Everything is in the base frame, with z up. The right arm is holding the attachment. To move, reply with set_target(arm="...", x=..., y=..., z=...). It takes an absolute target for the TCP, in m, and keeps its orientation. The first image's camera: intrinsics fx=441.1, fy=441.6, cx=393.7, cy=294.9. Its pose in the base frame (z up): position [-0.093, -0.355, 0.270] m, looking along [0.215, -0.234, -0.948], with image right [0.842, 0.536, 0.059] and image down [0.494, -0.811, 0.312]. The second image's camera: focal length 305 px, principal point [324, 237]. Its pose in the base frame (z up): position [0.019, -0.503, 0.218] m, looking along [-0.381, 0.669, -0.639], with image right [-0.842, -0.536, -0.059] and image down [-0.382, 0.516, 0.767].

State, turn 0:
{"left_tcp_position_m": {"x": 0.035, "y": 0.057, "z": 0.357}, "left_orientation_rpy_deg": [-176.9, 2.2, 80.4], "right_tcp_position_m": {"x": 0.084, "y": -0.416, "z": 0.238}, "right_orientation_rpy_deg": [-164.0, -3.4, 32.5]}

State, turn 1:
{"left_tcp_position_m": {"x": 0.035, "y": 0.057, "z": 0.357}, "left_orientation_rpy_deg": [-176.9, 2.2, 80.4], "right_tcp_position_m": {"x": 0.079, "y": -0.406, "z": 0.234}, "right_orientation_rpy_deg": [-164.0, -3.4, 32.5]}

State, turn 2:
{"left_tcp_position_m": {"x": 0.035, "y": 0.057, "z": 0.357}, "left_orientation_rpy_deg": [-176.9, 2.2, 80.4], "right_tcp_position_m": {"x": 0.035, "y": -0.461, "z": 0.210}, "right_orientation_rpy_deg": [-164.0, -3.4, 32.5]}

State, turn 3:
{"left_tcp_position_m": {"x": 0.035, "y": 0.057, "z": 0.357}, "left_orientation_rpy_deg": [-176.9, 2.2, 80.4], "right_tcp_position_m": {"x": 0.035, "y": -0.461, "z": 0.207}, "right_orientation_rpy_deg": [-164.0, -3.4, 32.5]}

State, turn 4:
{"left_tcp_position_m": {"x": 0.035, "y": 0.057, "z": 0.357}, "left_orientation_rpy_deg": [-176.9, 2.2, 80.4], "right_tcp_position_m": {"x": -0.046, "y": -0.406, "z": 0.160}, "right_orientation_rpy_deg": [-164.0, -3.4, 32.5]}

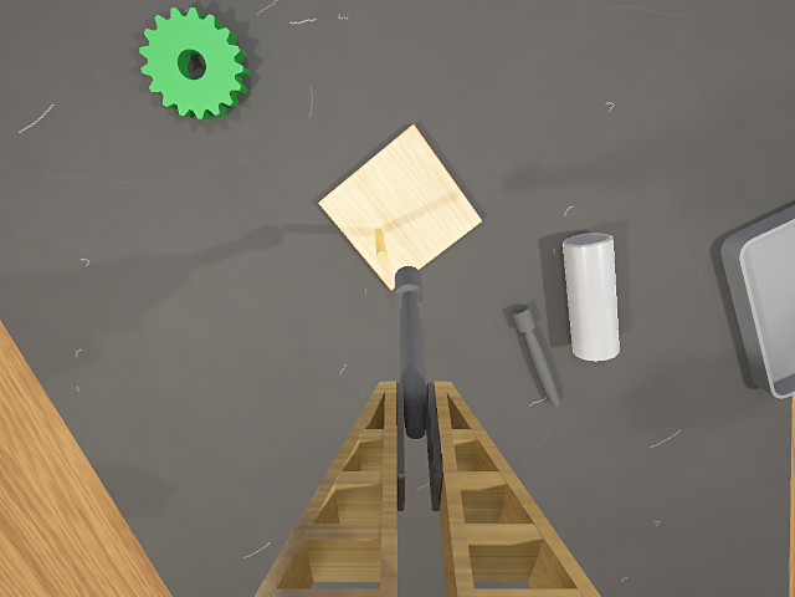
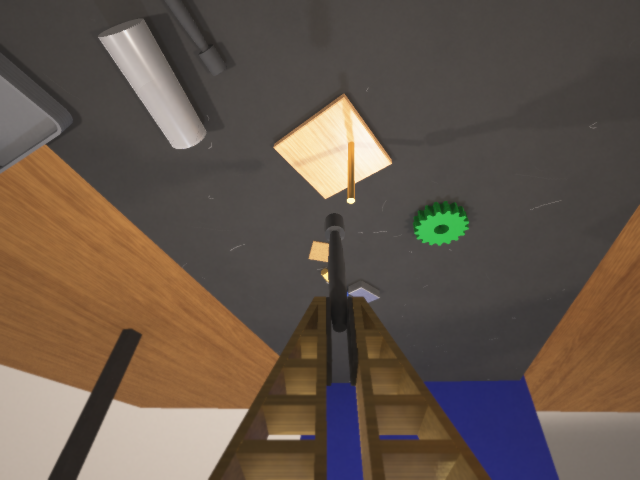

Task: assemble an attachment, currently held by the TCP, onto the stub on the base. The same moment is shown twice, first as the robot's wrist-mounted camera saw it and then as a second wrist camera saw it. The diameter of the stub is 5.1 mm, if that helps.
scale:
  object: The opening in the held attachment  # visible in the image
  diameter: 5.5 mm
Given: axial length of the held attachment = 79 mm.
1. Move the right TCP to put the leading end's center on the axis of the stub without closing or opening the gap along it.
set_target(arm="right", x=-0.056, y=-0.408, z=0.160)
